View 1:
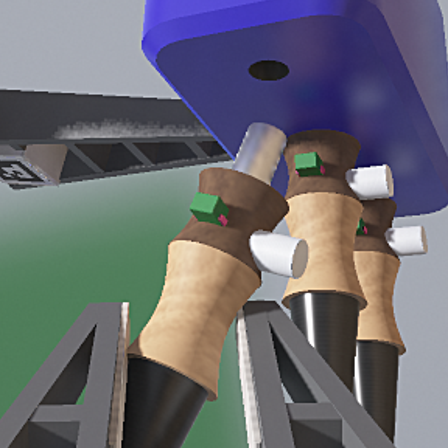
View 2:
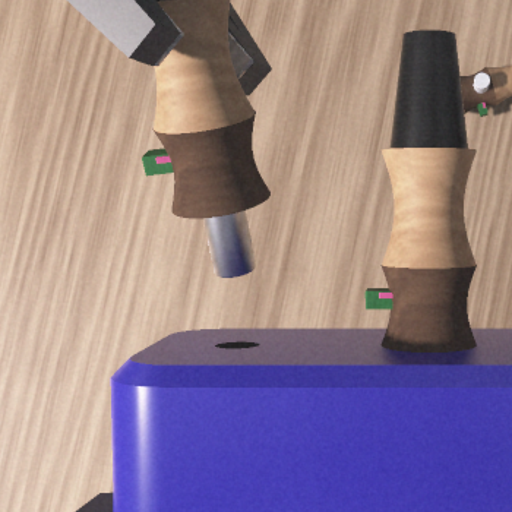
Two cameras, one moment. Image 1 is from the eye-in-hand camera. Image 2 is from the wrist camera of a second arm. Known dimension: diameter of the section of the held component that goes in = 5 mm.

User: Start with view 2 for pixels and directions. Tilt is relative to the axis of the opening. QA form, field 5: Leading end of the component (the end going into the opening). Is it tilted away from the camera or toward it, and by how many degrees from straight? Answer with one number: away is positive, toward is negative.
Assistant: 17°
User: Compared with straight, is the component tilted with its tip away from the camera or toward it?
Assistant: It's tilted with its tip away from the camera.
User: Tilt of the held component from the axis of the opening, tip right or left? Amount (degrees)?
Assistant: Right, 10°
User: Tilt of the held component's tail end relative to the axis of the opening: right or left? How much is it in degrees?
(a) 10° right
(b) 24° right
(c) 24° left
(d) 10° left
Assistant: d
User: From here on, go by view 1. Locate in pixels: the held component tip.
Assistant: x=268, y=132
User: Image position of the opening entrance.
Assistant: x=268, y=70
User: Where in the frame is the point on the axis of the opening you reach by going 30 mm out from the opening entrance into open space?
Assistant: x=267, y=297
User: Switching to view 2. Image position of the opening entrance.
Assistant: x=237, y=345
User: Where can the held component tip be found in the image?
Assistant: x=235, y=270
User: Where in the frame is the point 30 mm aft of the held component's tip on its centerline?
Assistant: x=183, y=16
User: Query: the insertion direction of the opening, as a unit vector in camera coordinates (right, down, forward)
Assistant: [0.00, 1.00, 0.07]
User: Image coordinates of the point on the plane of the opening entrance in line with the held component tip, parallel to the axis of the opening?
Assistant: x=236, y=345
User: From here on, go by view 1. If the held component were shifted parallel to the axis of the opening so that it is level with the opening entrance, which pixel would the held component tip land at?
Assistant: x=268, y=70
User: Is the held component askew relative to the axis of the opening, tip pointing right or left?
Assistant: Right
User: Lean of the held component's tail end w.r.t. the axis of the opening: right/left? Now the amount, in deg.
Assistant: Left, 19°
